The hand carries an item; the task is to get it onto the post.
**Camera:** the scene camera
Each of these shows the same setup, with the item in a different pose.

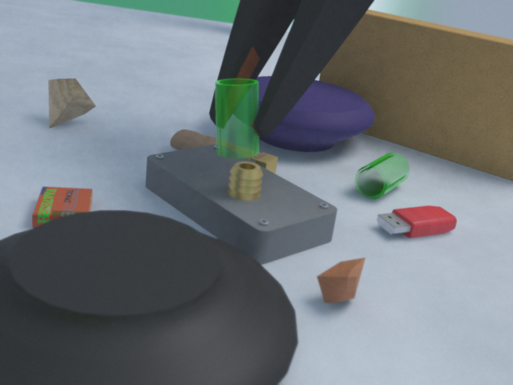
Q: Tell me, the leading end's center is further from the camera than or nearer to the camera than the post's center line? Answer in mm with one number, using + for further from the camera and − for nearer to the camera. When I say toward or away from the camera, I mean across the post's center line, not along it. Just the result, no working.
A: -2.2
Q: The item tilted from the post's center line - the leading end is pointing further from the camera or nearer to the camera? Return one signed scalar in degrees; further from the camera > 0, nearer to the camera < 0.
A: -5.4
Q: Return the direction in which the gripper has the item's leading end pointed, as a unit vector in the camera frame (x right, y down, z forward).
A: [0.01, 0.95, 0.31]

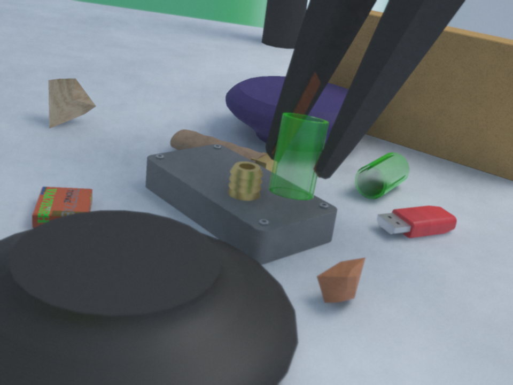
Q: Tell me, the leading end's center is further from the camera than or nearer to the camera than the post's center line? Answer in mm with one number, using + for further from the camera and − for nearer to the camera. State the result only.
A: -26.5
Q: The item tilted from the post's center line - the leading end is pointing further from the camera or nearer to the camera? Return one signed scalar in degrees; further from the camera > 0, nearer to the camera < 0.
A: -10.0
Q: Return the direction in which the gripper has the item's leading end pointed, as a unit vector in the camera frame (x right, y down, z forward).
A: [-0.18, 0.96, 0.24]

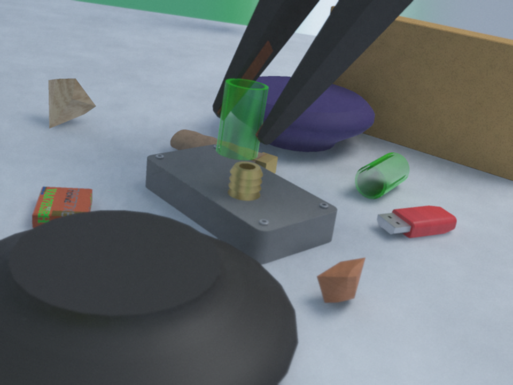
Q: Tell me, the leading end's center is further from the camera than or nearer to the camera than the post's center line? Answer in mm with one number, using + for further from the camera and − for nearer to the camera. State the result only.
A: -0.7
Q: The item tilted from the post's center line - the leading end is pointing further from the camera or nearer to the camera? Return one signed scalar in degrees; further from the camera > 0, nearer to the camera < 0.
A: -2.9
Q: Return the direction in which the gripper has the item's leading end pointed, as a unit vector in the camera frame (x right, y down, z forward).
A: [-0.15, 0.92, 0.35]

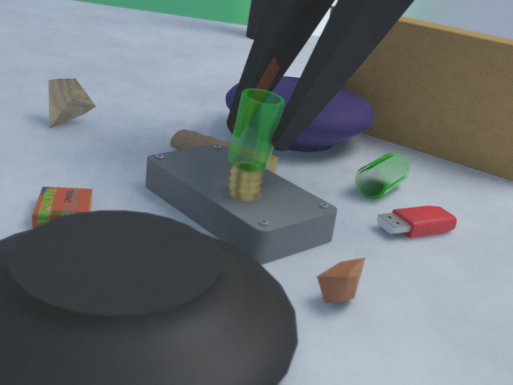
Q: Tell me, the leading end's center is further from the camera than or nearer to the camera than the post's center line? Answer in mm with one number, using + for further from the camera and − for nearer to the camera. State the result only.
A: -0.1
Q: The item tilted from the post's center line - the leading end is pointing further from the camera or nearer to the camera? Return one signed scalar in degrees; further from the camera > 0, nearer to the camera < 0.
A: 3.1
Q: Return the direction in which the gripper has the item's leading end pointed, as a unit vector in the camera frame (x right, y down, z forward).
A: [-0.22, 0.87, 0.45]

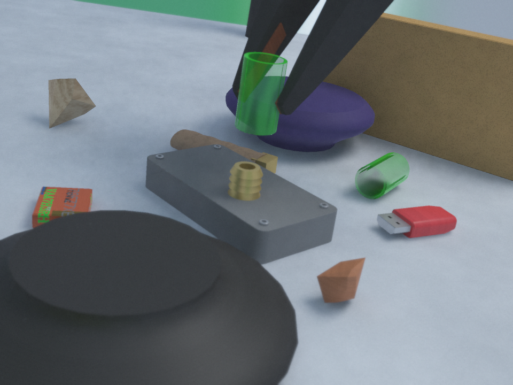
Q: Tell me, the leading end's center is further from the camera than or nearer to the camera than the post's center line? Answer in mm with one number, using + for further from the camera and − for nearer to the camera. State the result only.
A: 2.3
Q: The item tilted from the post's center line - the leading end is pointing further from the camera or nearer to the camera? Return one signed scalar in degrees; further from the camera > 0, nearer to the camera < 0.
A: 1.0
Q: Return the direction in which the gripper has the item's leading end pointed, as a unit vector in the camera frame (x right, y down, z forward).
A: [-0.14, 0.90, 0.42]

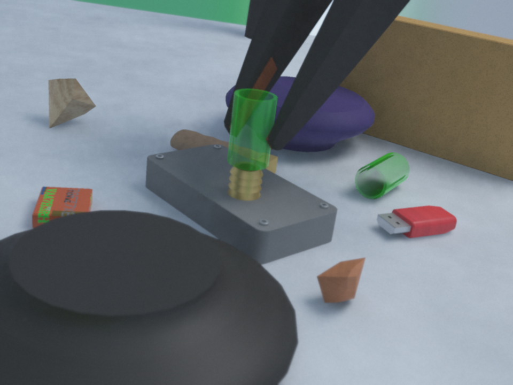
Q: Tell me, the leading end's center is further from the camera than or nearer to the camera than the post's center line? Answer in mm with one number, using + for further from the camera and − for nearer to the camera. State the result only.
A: 0.0
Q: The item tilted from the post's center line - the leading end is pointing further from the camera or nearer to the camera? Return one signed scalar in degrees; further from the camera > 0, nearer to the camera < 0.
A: 0.0
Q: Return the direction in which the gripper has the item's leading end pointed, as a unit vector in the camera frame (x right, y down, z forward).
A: [-0.12, 0.91, 0.40]

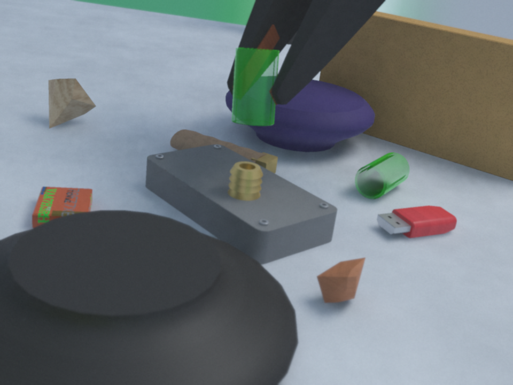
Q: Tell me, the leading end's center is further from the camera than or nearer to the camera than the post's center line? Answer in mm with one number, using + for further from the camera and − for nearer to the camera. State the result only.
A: 0.0
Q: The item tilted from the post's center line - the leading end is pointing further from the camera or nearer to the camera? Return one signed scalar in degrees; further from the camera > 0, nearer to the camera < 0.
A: -10.3
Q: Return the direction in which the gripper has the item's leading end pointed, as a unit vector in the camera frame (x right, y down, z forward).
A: [-0.07, 0.97, 0.23]

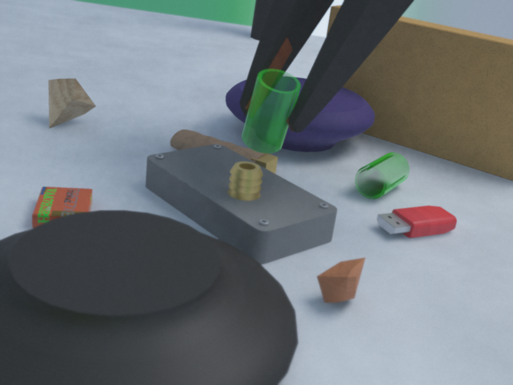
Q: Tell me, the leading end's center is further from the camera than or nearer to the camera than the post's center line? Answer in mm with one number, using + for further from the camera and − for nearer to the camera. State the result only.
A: 2.9
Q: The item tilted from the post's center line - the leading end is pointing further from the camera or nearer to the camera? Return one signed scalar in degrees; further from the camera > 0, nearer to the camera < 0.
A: 15.6
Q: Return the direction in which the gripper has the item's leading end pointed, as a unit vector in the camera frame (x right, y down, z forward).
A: [-0.23, 0.74, 0.63]
